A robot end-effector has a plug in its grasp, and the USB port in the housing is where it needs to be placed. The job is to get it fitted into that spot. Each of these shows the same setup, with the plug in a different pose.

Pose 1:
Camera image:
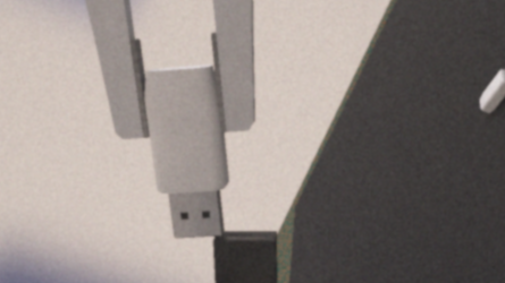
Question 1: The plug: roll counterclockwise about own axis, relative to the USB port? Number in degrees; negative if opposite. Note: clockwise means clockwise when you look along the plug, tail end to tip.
0.0

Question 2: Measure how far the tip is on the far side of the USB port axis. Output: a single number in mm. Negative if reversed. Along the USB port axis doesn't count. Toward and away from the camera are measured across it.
1.0

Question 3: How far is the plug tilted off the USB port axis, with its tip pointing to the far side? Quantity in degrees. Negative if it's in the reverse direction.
-1.1
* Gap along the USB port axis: 0.5 mm

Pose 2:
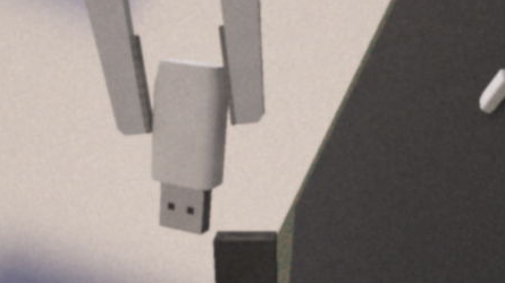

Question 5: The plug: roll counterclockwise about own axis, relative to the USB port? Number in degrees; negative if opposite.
-18.1

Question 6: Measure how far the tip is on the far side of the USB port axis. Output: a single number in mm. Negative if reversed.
3.1

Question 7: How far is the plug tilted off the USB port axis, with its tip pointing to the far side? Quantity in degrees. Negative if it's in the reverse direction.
0.8
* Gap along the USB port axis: 1.7 mm

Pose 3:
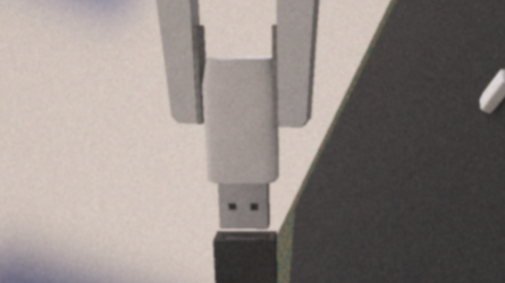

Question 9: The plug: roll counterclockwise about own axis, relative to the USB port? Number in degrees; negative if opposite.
-0.7

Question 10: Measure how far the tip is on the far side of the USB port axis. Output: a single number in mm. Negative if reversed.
-0.1

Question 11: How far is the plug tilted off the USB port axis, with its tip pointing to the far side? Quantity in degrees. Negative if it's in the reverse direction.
0.0
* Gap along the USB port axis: 2.6 mm

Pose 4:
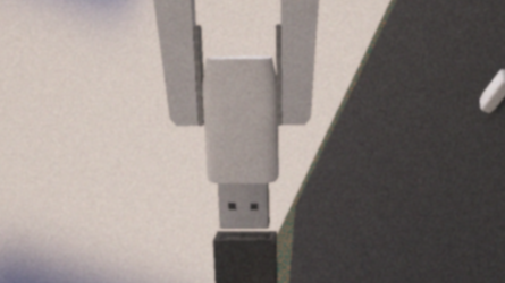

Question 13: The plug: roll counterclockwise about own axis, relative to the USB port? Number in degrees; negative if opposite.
0.0

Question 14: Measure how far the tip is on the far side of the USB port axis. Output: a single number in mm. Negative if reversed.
0.0

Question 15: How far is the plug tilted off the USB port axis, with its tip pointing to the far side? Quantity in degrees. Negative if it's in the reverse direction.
0.0
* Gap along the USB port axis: 2.6 mm

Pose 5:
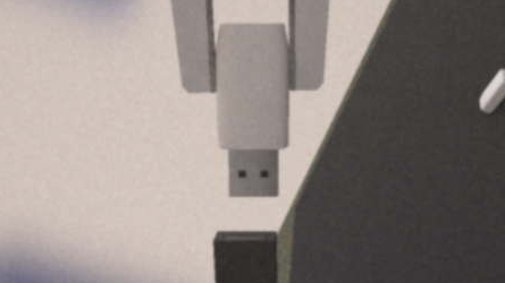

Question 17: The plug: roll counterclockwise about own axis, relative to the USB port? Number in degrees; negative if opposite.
5.2

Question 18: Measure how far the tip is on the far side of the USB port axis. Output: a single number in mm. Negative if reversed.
2.1

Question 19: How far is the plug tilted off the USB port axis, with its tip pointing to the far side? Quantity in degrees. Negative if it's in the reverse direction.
-2.6
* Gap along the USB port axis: 9.8 mm

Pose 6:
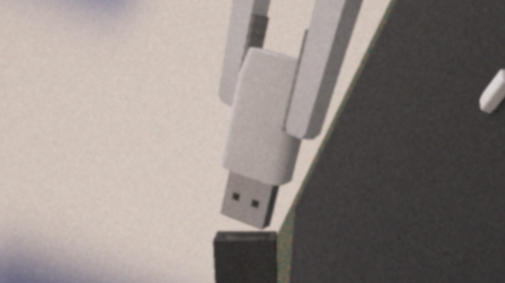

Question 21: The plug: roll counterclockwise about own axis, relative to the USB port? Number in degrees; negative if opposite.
-21.5

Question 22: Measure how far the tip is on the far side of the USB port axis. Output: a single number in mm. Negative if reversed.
0.1

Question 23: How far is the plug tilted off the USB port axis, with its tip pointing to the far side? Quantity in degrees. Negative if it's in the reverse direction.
1.8
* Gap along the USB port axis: 4.0 mm

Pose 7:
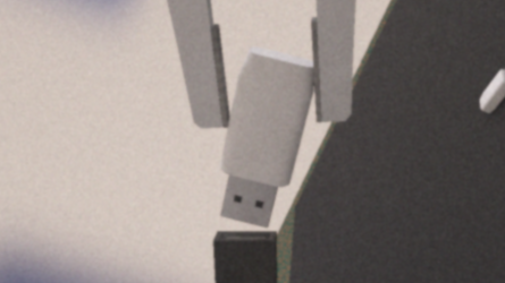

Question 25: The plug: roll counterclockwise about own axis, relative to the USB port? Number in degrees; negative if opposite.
-1.2

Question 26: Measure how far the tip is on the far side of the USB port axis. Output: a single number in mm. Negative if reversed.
0.0

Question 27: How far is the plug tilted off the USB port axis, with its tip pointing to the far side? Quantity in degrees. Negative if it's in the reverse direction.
8.1
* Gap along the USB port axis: 4.4 mm

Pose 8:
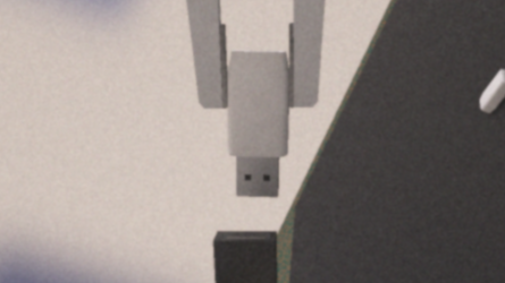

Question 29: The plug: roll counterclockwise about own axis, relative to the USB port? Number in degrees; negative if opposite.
1.0

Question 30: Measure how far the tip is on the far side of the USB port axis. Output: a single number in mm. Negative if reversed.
29.6

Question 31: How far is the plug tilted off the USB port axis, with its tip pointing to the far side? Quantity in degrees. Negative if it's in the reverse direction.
-2.2
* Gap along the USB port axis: 2.1 mm
